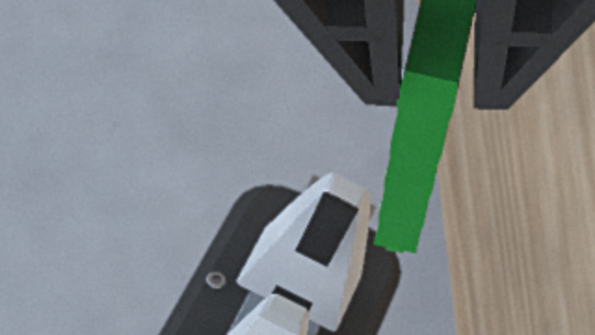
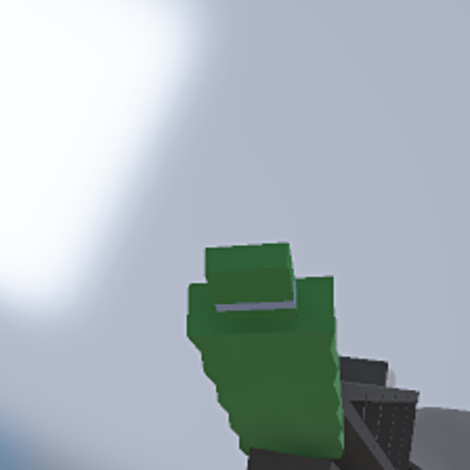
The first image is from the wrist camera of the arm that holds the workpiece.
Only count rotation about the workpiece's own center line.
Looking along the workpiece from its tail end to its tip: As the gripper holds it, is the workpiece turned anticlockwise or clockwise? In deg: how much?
Clockwise, 10 deg
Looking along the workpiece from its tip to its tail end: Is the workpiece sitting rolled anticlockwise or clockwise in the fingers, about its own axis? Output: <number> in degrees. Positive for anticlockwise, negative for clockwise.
10
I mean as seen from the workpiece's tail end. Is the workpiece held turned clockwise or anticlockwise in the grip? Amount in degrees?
Clockwise, 10 deg
